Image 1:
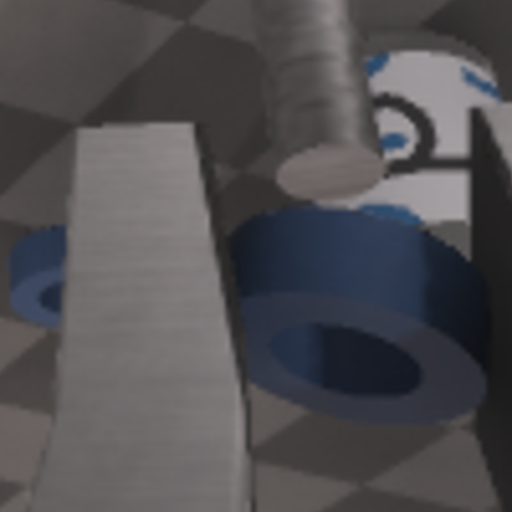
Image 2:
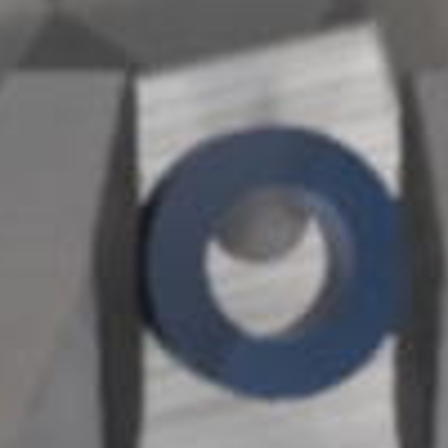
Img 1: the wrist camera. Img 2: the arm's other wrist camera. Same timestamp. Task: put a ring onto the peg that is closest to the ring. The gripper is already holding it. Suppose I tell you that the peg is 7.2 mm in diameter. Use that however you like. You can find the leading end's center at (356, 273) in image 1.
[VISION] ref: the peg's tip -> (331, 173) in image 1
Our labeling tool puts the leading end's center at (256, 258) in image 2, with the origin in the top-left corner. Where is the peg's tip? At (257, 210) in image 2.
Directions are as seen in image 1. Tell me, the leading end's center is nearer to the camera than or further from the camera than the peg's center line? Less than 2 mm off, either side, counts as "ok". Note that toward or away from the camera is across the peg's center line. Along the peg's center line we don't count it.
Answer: nearer
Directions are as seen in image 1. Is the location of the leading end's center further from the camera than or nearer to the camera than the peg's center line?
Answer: nearer
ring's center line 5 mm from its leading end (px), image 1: (346, 351)
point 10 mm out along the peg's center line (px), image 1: (357, 319)
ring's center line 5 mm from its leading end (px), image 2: (279, 261)
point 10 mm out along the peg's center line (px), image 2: (257, 213)
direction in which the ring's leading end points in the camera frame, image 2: [-0.28, 0.14, 0.95]
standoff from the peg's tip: 8.4 mm
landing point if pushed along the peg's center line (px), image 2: (256, 253)
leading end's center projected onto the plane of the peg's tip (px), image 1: (334, 151)
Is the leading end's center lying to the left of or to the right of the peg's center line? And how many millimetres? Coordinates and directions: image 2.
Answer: 0.1 mm left
